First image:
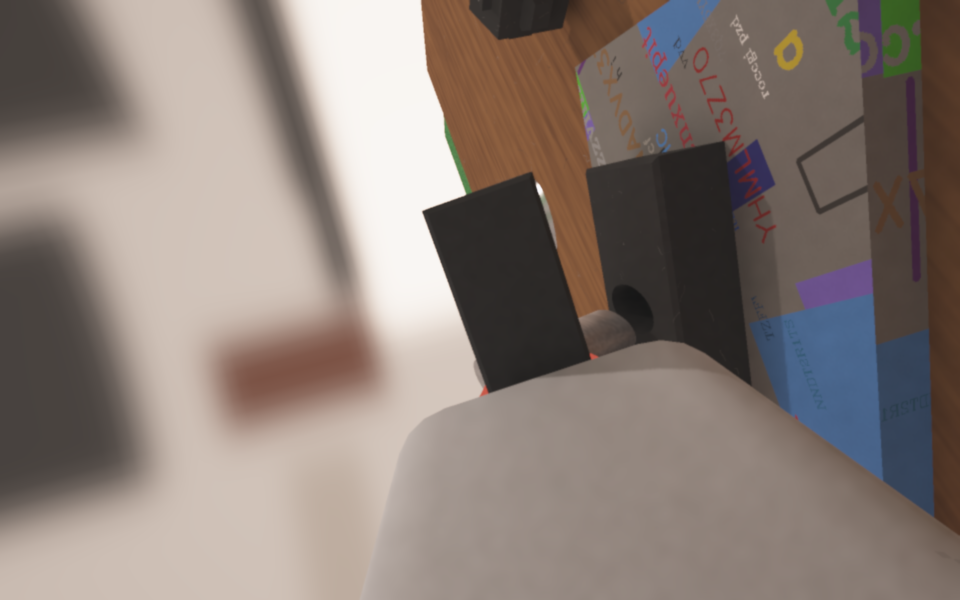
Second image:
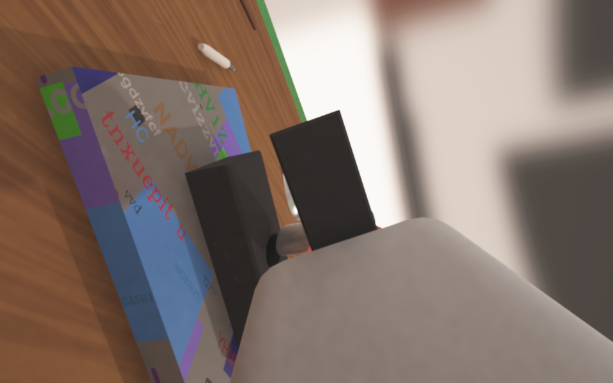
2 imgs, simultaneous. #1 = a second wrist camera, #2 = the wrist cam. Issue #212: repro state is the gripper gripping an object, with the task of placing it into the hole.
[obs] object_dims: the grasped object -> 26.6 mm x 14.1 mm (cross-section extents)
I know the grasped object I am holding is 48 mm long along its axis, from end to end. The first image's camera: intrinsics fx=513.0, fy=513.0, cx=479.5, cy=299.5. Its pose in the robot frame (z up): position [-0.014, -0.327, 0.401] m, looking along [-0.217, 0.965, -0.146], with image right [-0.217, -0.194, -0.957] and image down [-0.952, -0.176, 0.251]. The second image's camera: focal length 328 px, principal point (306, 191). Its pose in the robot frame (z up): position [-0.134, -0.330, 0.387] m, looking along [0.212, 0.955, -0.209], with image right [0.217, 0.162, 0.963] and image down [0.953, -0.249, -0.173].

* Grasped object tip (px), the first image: (612, 329)
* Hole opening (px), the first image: (631, 308)
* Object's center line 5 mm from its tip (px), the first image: (600, 334)
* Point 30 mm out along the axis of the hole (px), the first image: (550, 331)
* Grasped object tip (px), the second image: (286, 239)
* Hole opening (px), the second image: (274, 250)
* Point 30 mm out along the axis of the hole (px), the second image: (326, 242)
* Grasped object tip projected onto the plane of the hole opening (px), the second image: (271, 241)
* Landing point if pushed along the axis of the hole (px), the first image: (633, 323)
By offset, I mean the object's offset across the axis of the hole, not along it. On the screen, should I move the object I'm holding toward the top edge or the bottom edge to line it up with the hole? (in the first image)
top
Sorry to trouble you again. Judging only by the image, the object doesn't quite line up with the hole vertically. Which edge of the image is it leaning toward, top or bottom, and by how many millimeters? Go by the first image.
Bottom, 5 mm
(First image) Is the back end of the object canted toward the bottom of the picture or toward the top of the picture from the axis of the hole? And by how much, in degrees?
6.2 degrees down
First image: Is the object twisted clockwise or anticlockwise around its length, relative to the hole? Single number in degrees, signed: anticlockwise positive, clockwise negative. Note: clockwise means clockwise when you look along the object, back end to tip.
2.2
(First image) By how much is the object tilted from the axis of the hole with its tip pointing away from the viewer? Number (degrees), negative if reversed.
7.5
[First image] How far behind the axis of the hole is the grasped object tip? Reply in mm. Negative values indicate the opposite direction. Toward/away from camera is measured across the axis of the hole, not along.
2
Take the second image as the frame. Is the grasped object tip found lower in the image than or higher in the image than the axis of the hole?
Higher
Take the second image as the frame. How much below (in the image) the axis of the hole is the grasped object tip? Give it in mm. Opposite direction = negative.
-5
